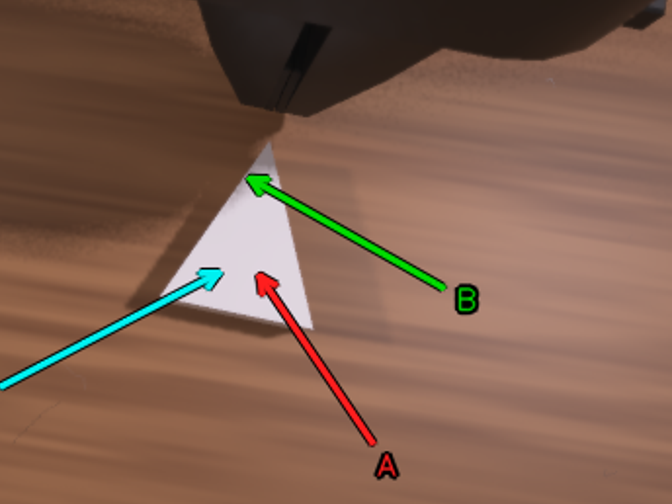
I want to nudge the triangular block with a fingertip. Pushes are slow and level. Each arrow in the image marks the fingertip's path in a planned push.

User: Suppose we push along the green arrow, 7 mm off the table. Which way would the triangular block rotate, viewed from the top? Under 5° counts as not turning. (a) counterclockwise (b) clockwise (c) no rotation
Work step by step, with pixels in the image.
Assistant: The push goes from (442, 287) to (250, 178).
In the image, it goes mostly left.
The center of mass is at (244, 258).
The push's line passes above the center of mass.
Pushing left, above the center of mass, turns it counterclockwise.
Answer: a
